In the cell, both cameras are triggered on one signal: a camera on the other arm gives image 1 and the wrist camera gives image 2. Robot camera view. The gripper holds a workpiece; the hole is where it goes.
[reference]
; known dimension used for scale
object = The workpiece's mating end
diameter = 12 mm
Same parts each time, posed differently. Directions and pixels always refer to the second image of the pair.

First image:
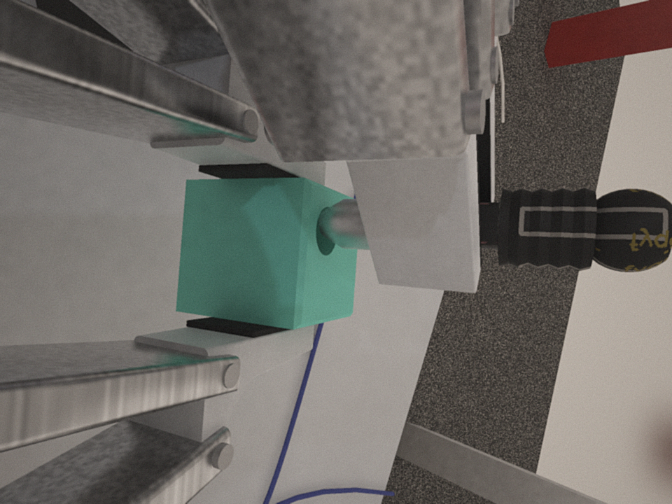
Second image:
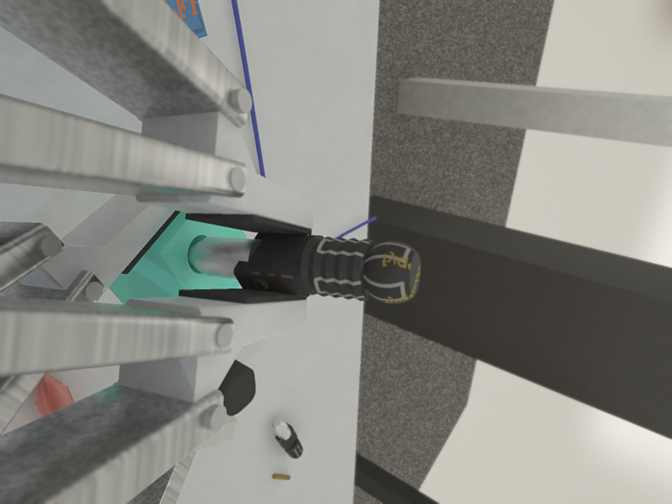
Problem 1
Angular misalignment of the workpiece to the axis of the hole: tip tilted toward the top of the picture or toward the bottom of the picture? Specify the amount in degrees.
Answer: up, 1 degree
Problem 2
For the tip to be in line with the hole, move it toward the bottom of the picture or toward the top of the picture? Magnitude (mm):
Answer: up, 0.3 mm
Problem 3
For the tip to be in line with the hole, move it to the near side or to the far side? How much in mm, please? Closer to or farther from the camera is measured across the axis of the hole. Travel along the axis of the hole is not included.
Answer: far side, 2.7 mm
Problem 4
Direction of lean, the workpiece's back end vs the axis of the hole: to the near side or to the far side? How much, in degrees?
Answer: near side, 1 degree

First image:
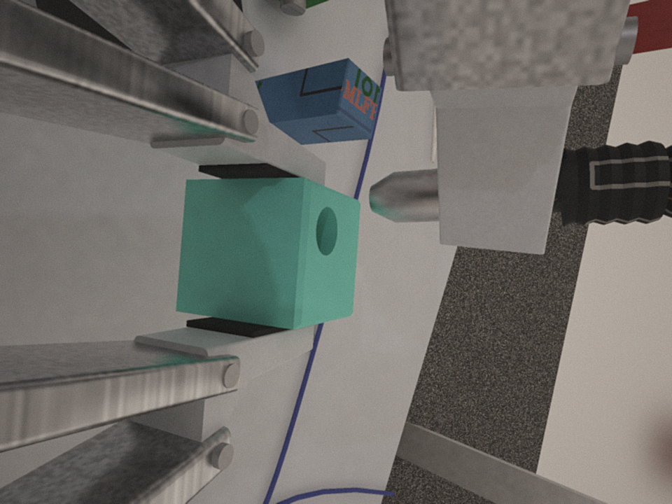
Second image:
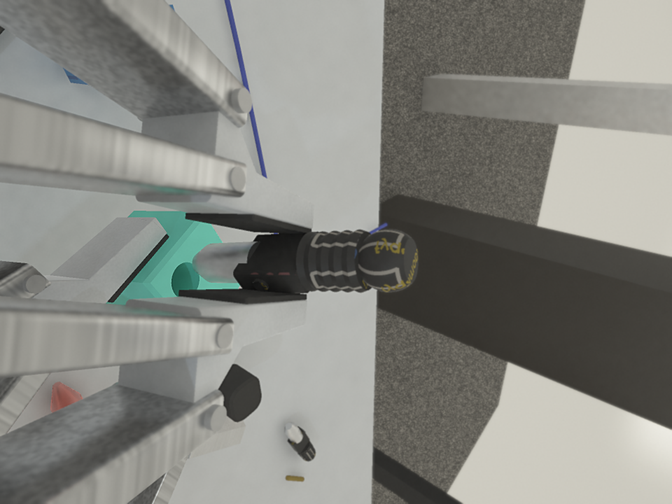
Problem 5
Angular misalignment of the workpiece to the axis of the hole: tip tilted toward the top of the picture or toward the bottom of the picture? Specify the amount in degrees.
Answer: down, 4 degrees
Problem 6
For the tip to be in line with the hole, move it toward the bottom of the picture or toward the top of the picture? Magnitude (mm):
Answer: down, 5.9 mm
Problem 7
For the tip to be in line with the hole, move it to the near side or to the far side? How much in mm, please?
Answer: far side, 6.0 mm
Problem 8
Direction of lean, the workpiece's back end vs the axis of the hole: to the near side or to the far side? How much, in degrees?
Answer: near side, 2 degrees
